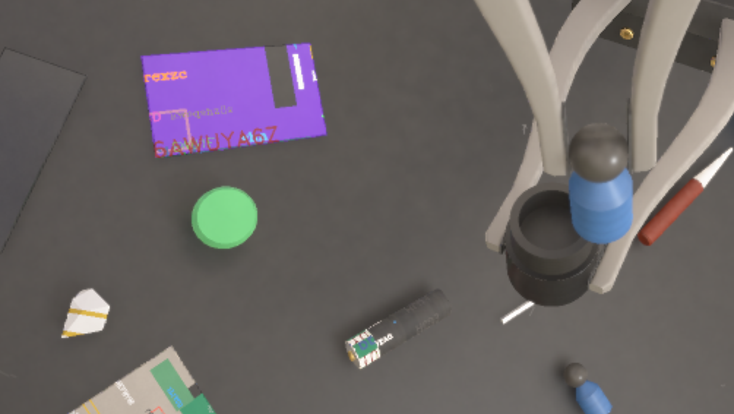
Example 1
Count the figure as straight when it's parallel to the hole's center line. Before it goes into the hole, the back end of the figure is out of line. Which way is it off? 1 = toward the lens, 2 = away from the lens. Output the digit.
2
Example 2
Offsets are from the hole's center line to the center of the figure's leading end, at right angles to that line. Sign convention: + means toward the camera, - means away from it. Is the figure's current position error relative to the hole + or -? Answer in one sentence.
The error is +.
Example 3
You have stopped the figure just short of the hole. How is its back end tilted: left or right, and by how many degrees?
Left, 5°
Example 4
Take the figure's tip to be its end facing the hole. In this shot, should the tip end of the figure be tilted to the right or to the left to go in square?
It should be tilted to the left.
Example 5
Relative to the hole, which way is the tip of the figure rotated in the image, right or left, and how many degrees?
Right, 5 degrees
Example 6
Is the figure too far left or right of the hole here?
right
